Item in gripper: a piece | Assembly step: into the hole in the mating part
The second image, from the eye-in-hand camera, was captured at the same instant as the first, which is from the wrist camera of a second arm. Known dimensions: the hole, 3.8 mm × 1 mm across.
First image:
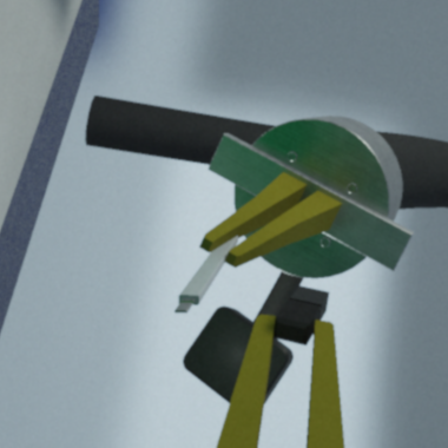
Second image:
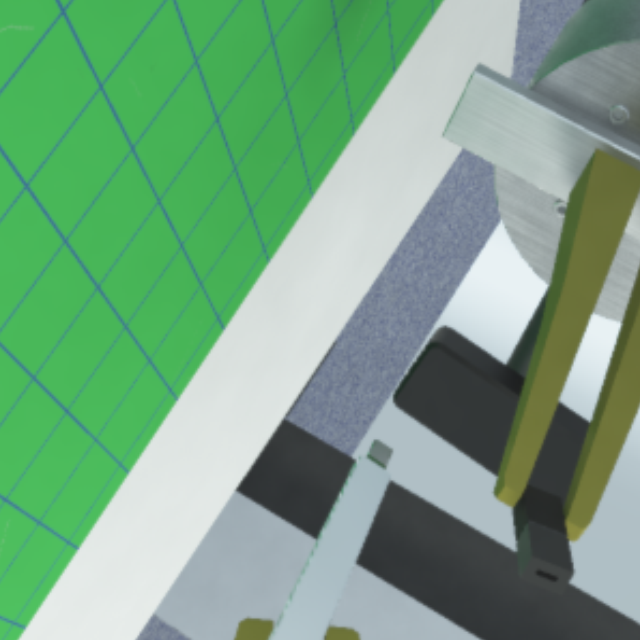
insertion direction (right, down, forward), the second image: [0.10, -0.35, 0.93]
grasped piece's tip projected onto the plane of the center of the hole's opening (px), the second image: x=383, y=444
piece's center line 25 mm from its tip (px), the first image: x=201, y=282
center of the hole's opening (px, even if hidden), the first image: x=313, y=298
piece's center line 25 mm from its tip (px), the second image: x=349, y=521
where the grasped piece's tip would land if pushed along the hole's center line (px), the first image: x=180, y=312
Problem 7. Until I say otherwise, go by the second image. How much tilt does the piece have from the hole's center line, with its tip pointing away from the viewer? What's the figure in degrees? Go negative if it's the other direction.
4
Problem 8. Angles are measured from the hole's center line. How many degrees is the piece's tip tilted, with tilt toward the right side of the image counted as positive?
8°
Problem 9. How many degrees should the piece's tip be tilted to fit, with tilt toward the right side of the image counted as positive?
-8°
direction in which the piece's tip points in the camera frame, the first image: [-0.05, 0.08, -1.00]
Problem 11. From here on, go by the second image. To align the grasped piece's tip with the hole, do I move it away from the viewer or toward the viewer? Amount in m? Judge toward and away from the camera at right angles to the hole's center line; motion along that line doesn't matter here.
0.0244 m away
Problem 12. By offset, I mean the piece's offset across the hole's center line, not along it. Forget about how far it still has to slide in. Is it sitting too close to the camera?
Yes
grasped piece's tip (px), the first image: x=180, y=311
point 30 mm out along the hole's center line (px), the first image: x=333, y=267
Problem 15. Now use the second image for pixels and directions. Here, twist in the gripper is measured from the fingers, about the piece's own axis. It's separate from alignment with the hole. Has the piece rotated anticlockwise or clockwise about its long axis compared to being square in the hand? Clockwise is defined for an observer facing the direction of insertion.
clockwise
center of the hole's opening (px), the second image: x=547, y=575
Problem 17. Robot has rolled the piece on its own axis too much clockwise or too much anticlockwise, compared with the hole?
clockwise
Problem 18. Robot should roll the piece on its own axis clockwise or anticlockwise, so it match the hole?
anticlockwise
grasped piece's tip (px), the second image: x=383, y=445
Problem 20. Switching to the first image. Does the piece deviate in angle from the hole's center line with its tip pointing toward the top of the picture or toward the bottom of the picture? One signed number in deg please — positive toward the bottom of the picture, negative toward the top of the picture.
1
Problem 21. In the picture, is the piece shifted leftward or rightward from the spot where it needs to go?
It's shifted leftward.
